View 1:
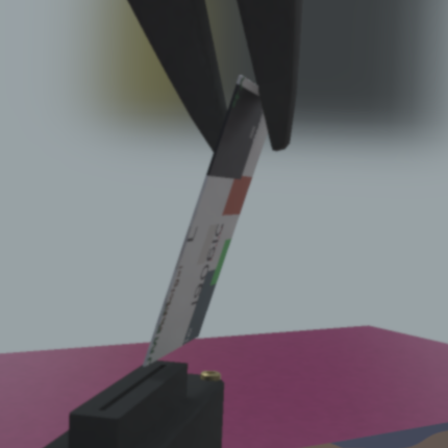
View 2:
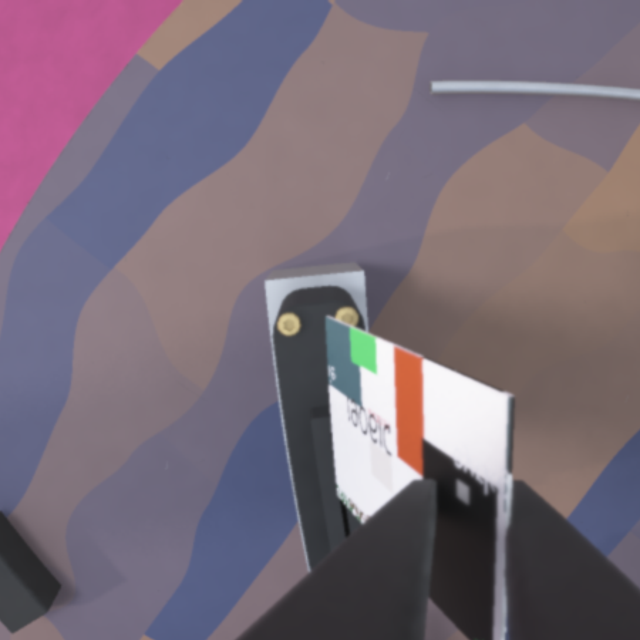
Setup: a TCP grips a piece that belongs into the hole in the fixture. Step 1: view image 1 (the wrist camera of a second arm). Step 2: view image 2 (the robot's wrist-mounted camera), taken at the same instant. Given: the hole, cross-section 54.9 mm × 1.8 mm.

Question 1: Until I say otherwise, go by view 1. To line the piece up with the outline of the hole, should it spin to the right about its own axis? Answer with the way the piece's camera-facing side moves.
Yes
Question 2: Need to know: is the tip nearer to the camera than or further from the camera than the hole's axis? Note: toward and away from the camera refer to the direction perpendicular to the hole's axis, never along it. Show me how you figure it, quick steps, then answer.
View 1: tip at (173,350), hole at (136,384)
View 2: tip at (332,409), hole at (344,514)
Let g be the gap along the axis, d the offset away from view 1's camera, and s the offset to the right in view 1
s ≈ 10.3 mm
In view 1 it looks 10.9 mm out along the axis: 0.97 g + 0.24 d - 0.01 s = 10.9
In view 2 it looks -29.9 mm out along the axis: 0.48 g - 0.84 d - 0.24 s = -29.9
Solving: g = 2.9 mm, d = 34.3 mm
Answer: Further
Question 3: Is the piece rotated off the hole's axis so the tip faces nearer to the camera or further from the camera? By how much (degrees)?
Further, 5°
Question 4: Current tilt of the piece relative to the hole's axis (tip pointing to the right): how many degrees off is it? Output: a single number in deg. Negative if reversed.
-16
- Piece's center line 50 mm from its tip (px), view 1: (223,199)
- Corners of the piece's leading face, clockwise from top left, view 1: (143,365), (195,336), (197,337), (146,366)
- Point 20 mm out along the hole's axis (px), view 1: (139,311)
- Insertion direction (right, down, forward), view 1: [-0.04, 1.00, 0.03]
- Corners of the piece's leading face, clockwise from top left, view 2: (325,321), (328,320), (340,490), (337,491)
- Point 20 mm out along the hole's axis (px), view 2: (350,548)
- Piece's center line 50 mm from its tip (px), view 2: (409,474)
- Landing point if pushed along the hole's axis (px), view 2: (331,406)
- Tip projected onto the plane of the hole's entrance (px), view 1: (172,359)
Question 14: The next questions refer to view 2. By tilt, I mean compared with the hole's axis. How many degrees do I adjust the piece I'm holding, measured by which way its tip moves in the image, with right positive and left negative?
17°
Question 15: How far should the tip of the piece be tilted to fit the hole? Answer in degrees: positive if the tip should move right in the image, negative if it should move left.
+17°
